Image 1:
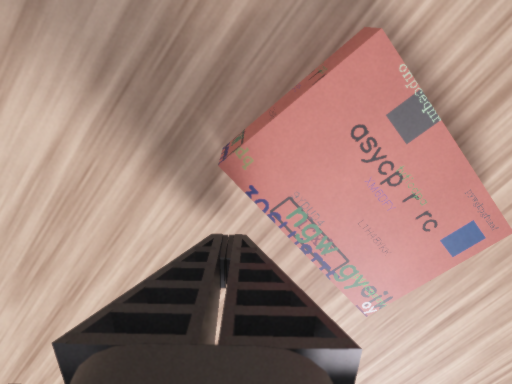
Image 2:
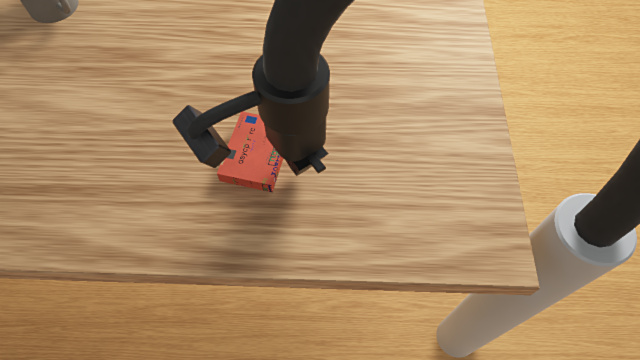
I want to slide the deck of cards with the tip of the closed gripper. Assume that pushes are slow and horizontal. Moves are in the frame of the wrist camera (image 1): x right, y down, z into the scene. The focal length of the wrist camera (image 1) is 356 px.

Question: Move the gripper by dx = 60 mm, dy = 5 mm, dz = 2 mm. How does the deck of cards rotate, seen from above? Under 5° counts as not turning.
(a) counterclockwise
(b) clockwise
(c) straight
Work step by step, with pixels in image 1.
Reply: The push goes from (228, 248) to (370, 259).
In image 1, it goes mostly right.
The center of mass is at (365, 189). Projected to the push's height, it's at (367, 193).
The push's line passes below the center of mass.
Pushing right, below the center of mass, turns it counterclockwise.
Answer: a

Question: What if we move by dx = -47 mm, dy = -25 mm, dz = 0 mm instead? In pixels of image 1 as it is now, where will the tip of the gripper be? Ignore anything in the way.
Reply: (117, 189)
